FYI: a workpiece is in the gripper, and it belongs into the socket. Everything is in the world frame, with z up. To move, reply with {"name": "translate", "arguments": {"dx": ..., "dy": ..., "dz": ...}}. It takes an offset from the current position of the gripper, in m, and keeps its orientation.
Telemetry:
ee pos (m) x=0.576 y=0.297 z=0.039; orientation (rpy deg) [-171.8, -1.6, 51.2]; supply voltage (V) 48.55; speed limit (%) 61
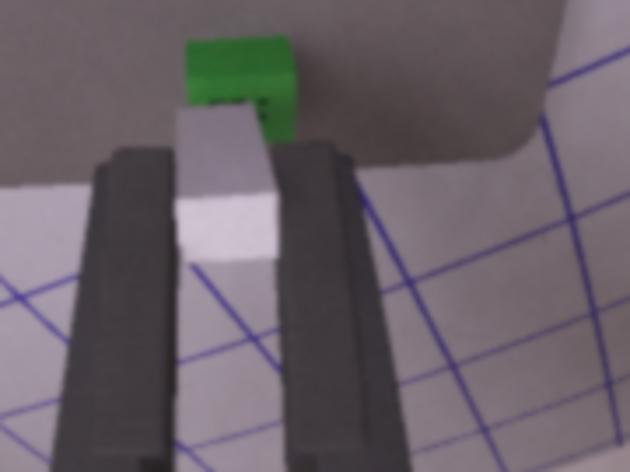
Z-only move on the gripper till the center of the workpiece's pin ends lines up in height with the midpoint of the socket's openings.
{"name": "translate", "arguments": {"dx": 0.000, "dy": 0.000, "dz": -0.001}}
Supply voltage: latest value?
48.55 V
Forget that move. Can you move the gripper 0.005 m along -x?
{"name": "translate", "arguments": {"dx": -0.005, "dy": 0.000, "dz": 0.000}}
